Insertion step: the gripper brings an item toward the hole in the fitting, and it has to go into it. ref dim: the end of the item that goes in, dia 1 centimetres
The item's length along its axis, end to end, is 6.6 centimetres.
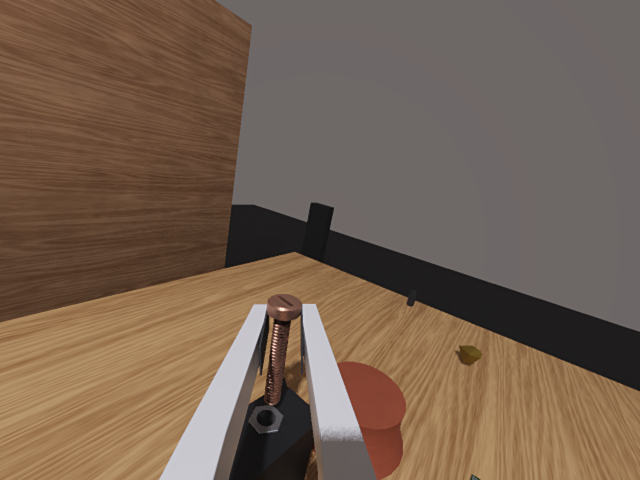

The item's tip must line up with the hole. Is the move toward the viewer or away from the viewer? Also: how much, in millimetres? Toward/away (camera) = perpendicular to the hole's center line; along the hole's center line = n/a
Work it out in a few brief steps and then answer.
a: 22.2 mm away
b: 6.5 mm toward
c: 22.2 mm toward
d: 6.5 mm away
Tip at (271, 399), hole at (266, 417)
Gap along the axis ≈ 7.5 mm
Pushed straight in, it lands at (270, 409)
Its miss has a component of 9.2 px away from the viewer
Scale that way ≈ 1.42 px/mm
Offset = 9.2 / 1.42 = 6.5 mm
=> b
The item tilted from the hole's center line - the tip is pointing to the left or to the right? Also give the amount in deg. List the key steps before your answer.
Tip at (271, 399)
50 mm back along its center line: (281, 326)
If it were straight, that would be at (285, 326)
The difference has a component of 3.4 px to the left
At about 1.78 px/mm, that's 3.4 / 1.78 = 1.9 mm
Its back end leans asin(1.9 / 50) = 2° that way, so its tip points to the right
=> right, 2 degrees
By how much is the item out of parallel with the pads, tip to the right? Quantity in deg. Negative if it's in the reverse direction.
-7
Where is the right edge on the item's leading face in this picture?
(279, 400)
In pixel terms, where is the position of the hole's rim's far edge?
(267, 409)
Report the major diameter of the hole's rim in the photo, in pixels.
19 px
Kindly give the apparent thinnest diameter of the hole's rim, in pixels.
17 px
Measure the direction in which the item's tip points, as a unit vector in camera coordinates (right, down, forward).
[-0.15, 0.96, 0.25]
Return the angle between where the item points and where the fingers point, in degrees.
92 degrees
